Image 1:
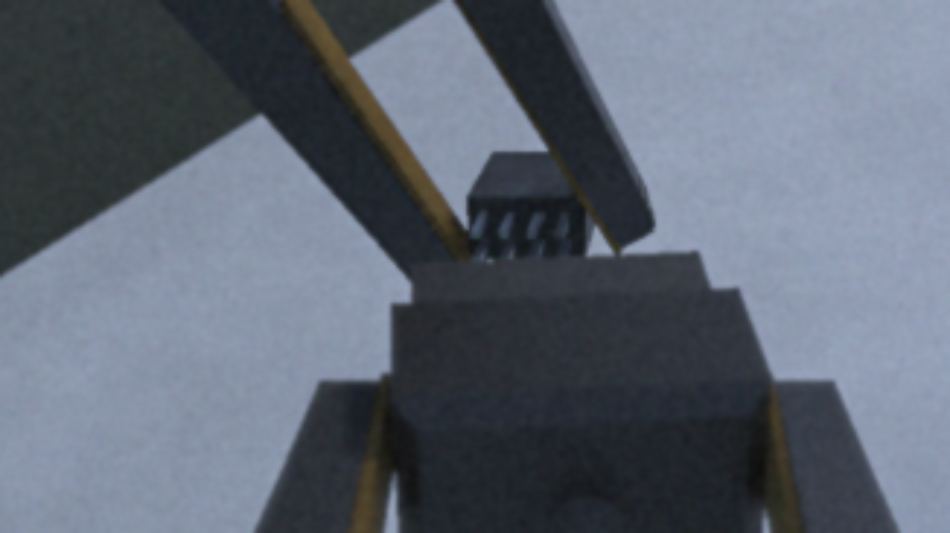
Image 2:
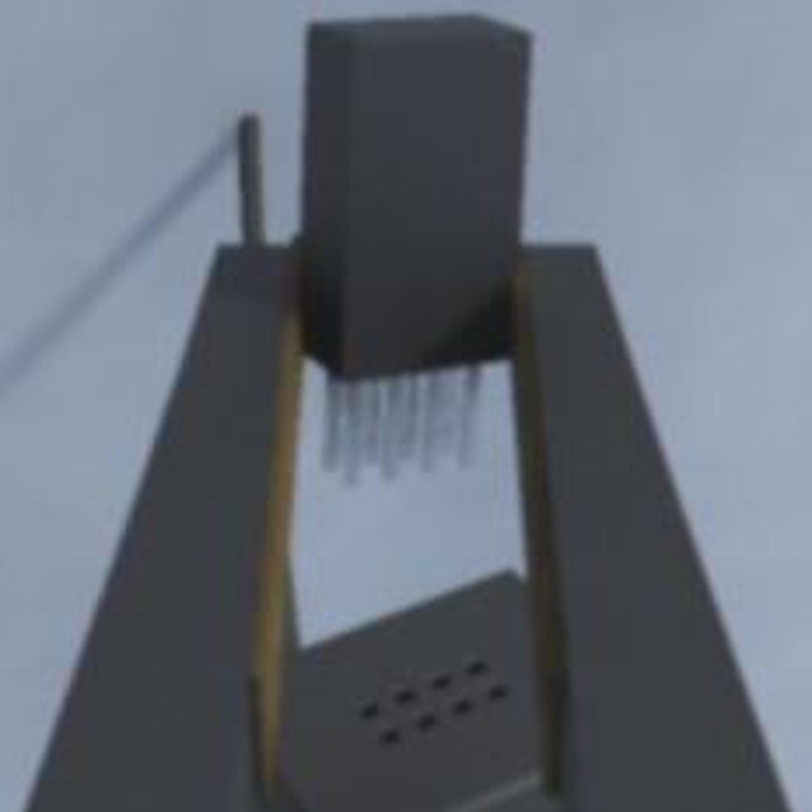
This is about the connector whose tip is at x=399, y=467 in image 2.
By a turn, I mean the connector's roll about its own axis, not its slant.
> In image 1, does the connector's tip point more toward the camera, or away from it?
toward
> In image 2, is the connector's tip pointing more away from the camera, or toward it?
away
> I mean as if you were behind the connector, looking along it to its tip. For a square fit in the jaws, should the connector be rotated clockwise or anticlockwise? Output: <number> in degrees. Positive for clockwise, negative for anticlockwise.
+28
